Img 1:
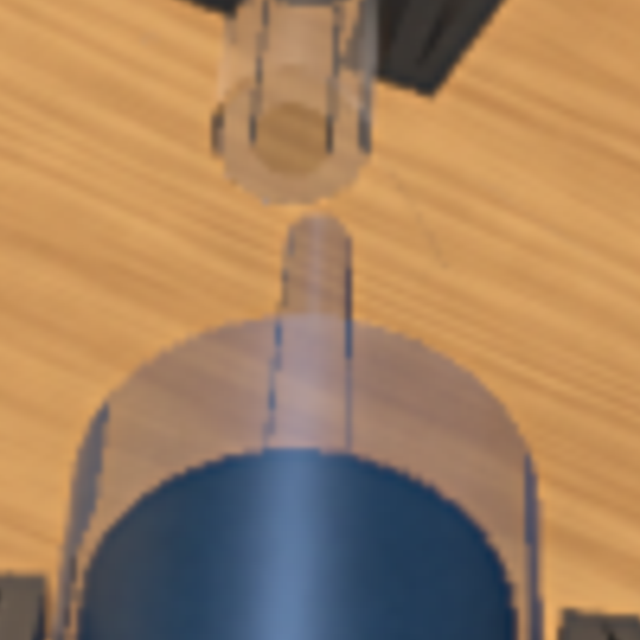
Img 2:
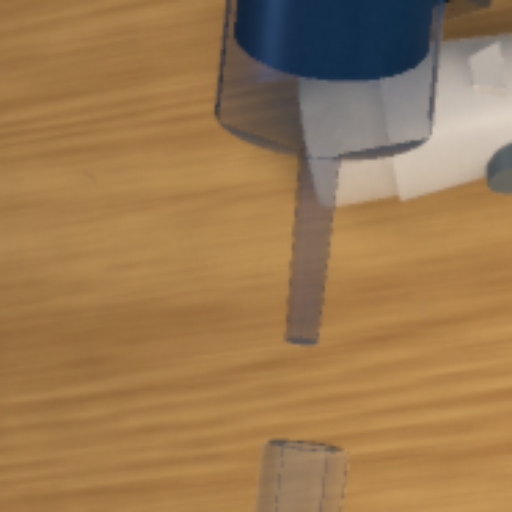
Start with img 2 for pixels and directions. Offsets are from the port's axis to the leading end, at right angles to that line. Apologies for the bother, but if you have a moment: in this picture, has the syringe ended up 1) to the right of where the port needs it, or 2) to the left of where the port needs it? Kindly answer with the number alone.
2
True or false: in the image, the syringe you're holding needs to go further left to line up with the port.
False
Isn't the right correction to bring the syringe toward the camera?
No
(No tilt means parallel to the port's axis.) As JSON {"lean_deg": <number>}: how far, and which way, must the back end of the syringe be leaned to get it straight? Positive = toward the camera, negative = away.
{"lean_deg": 2}
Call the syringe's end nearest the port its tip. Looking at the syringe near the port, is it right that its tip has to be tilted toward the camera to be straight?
No
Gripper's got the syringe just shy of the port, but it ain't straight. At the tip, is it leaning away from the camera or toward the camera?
Toward
